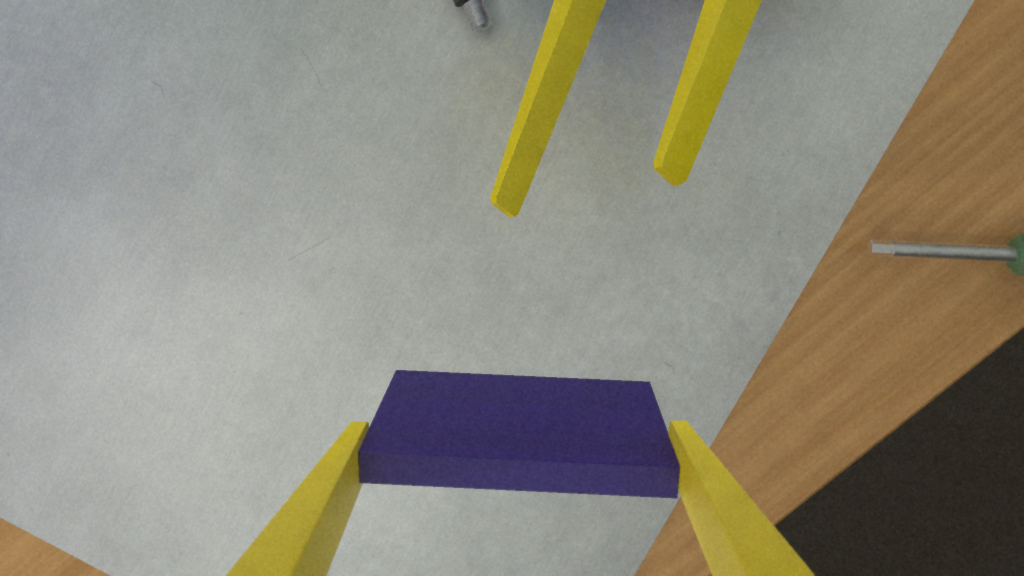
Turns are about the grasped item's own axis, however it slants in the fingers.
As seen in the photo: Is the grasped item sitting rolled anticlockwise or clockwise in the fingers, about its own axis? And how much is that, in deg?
Clockwise, 2.5 degrees
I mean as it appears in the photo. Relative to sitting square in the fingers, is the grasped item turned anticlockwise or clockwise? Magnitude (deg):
Clockwise, 2.5 degrees
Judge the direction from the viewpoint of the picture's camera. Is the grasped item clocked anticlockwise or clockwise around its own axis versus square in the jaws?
Clockwise
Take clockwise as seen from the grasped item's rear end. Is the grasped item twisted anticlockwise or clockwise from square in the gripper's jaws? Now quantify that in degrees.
Clockwise, 2.5 degrees
